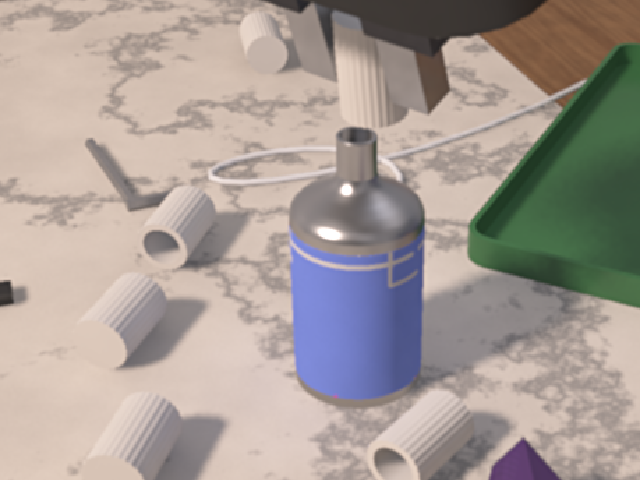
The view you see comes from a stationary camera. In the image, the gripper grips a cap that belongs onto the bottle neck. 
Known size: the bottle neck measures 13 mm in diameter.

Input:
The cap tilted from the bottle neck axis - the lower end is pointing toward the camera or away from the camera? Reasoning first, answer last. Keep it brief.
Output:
If it were straight, the cap would be seen about 64° from end-on
It's seen about 60° from end-on
Its tail end leans 64 - 60 = 4° toward the camera, so its lower end points away from the camera
Final answer: Away
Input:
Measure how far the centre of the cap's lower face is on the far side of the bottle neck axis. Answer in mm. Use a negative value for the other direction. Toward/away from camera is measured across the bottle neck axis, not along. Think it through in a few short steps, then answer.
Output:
Lower end at (374, 111), bottle neck at (356, 135)
Gap along the axis ≈ 11.9 mm
Pushed straight on, it lands at (374, 146)
Its miss has a component of 11.4 px toward the camera
Scale that way ≈ 1.51 px/mm
Offset = 11.4 / 1.51 = 7.5 mm
Final answer: -7.5
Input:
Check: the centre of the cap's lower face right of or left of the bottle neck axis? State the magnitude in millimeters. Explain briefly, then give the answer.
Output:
Lower end at (374, 111), bottle neck at (356, 135)
Gap along the axis ≈ 11.9 mm
Pushed straight on, it lands at (374, 146)
Its miss has a component of 18.1 px right
Scale that way ≈ 3.27 px/mm
Offset = 18.1 / 3.27 = 5.5 mm
Final answer: Right, 5.5 mm
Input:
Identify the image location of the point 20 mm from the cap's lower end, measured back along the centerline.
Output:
(370, 49)
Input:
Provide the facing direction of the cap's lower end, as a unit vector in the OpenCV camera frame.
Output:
[0.00, 0.75, 0.66]
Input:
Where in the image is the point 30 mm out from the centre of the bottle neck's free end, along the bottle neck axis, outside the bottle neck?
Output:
(355, 43)
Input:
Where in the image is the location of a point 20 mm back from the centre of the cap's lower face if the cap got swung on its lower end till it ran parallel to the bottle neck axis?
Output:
(375, 47)
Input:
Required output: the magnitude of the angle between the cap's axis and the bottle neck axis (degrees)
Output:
5°
